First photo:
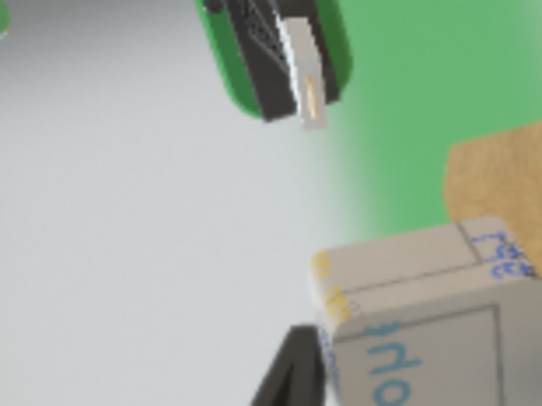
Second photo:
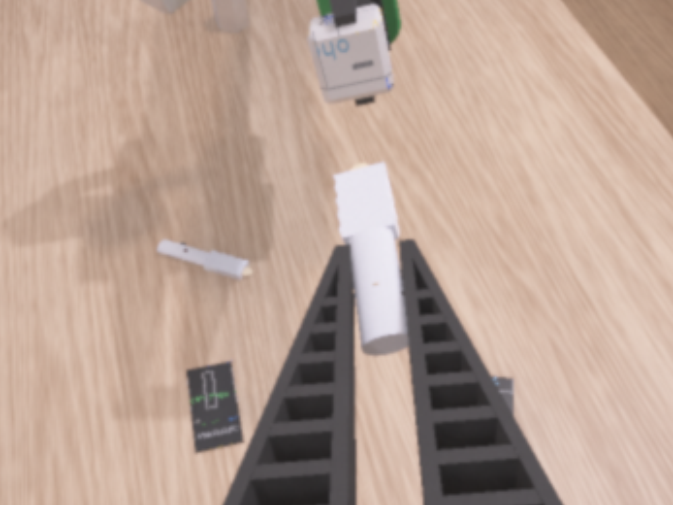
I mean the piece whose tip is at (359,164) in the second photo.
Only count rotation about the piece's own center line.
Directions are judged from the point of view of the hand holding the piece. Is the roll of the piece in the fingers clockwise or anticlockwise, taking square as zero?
Anticlockwise

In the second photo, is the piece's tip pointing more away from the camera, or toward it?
Away

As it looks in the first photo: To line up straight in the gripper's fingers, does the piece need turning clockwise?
No
